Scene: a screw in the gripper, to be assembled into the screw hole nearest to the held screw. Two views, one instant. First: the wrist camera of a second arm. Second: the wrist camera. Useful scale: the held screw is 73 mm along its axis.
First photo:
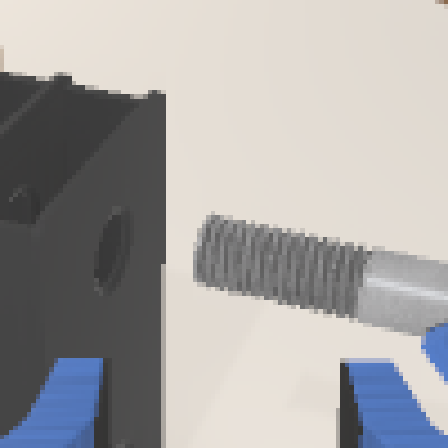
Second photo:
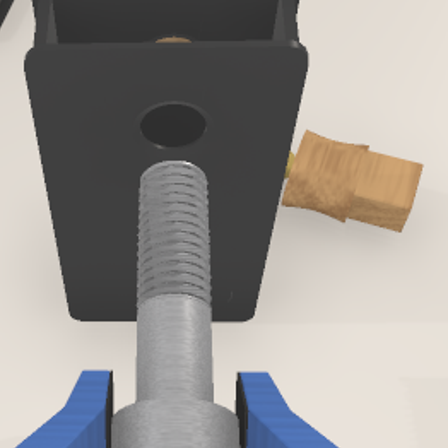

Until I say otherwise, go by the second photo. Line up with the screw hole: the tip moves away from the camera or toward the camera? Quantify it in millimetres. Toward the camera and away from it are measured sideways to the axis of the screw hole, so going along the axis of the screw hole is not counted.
Away, 6.1 mm

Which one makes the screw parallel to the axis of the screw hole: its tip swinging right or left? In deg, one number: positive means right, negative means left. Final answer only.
0.0
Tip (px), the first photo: (204, 248)
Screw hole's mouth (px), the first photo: (114, 251)
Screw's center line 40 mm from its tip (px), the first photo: (391, 290)
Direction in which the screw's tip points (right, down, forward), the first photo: [-0.92, -0.22, 0.34]
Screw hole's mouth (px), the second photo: (173, 130)
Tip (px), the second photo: (173, 180)
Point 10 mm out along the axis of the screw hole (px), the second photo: (173, 161)
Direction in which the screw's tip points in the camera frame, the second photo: [0.04, -0.87, 0.49]
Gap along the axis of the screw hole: 20.8 mm
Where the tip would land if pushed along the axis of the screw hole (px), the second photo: (172, 113)
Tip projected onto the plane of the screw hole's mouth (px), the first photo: (113, 228)
